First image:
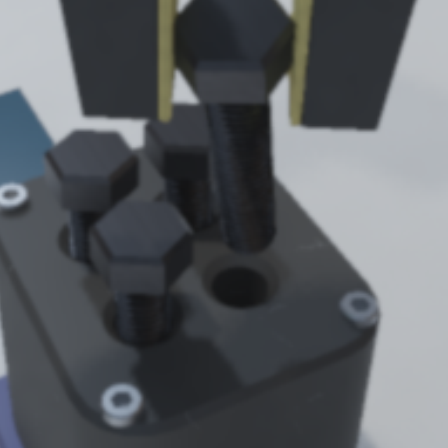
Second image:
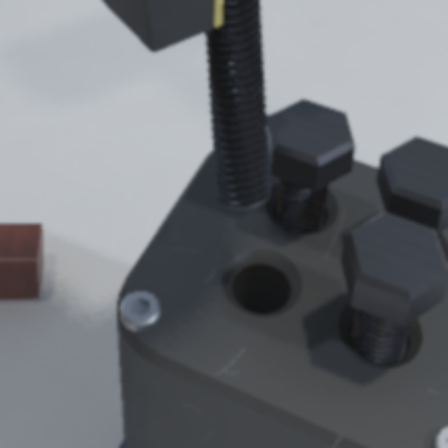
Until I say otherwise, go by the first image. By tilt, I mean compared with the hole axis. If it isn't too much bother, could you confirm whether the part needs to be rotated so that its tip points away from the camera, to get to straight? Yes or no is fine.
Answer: No

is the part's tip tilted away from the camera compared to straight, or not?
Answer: yes

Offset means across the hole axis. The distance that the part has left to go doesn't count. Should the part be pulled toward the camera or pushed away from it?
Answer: pushed

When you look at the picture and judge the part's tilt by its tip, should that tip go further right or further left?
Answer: The tip should go further left.

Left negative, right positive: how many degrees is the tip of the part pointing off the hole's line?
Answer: 4°

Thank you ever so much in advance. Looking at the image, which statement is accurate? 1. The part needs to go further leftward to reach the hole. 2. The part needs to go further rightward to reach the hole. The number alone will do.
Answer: 1

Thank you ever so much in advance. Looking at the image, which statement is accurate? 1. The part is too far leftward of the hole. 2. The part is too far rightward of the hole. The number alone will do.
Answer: 2
